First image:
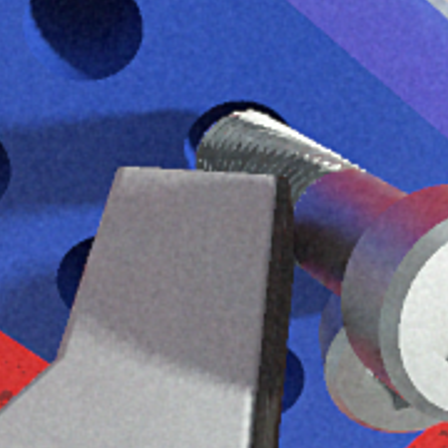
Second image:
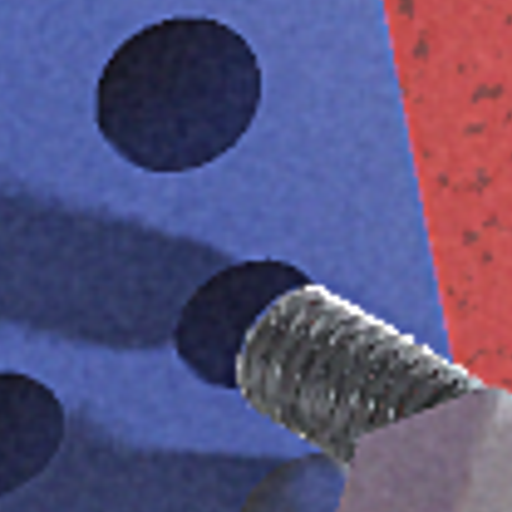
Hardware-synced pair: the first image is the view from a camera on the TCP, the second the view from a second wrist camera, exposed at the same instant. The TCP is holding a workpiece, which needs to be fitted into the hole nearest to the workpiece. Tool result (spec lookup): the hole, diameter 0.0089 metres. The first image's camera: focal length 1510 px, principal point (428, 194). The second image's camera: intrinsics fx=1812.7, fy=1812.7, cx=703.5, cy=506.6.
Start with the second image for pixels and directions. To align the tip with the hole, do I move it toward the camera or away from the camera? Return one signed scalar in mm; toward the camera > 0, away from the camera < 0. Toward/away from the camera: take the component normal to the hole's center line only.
-1
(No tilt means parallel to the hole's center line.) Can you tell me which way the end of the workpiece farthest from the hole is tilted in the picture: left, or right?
Right
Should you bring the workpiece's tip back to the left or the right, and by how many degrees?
The right, 19°
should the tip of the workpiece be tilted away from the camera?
yes
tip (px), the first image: (241, 160)
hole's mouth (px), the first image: (240, 150)
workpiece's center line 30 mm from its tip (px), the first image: (402, 264)
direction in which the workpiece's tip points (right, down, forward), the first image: [-0.43, -0.23, 0.87]
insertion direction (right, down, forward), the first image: [-0.15, -0.47, 0.87]
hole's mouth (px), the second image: (249, 325)
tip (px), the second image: (284, 347)
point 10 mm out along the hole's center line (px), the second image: (321, 425)
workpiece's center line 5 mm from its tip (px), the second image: (349, 385)
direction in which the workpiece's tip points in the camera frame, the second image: [-0.81, -0.46, 0.37]
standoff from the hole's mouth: 4 mm
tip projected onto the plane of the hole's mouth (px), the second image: (257, 310)
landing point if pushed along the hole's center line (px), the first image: (239, 139)
